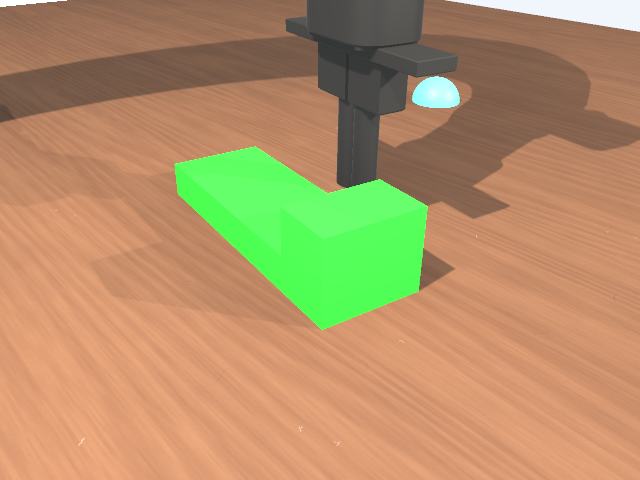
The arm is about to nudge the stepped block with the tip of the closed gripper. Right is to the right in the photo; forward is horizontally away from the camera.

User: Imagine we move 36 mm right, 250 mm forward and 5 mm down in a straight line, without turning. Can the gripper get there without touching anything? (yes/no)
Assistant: yes
